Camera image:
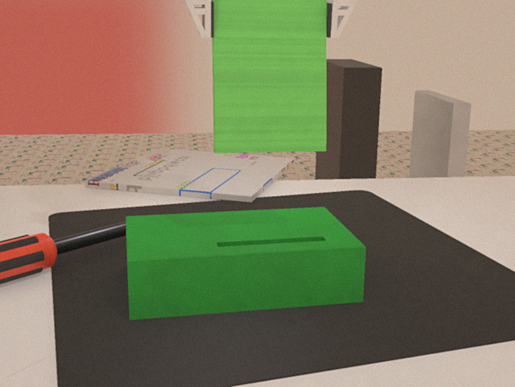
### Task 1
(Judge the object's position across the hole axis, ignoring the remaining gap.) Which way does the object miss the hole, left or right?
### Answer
left
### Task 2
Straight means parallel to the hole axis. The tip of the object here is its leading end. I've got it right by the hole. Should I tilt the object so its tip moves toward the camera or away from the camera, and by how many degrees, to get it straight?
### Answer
Tip away from the camera, 9°
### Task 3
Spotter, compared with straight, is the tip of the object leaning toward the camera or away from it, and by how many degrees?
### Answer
Toward the camera, 9°
